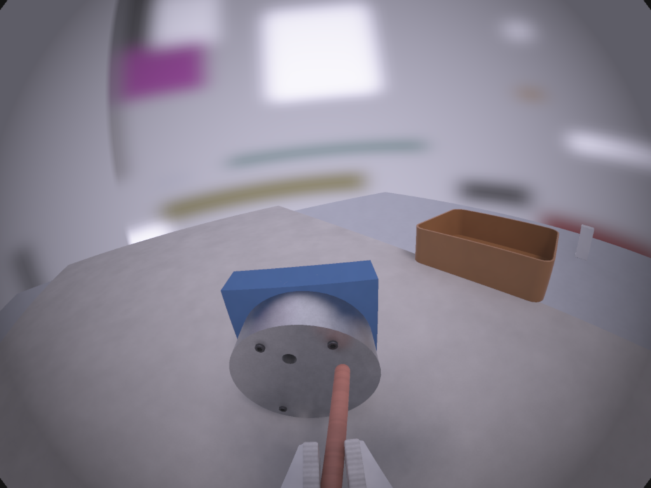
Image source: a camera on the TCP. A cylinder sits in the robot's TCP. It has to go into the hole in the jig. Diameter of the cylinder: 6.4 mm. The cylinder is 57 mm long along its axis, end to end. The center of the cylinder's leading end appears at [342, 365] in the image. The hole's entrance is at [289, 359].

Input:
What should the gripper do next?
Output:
Tilt the cylinder's rear end 7 deg right, pivoting on its tip. Move the cylinder 23 mm left and 2 mm to the far side. Then slide it straight in.
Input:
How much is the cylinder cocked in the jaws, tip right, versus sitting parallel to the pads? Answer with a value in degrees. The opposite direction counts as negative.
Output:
9
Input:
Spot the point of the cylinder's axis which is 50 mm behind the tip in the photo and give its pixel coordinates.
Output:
[331, 479]
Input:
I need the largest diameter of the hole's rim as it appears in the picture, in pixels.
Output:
15 px
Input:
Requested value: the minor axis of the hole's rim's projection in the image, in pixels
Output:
10 px
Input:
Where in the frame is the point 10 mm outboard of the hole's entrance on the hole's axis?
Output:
[287, 375]
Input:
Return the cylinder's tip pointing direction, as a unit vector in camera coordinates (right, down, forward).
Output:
[0.11, -0.36, 0.93]
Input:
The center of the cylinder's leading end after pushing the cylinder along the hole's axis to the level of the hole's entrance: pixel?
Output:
[342, 357]
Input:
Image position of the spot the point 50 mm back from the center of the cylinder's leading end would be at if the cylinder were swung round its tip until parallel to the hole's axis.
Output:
[352, 478]
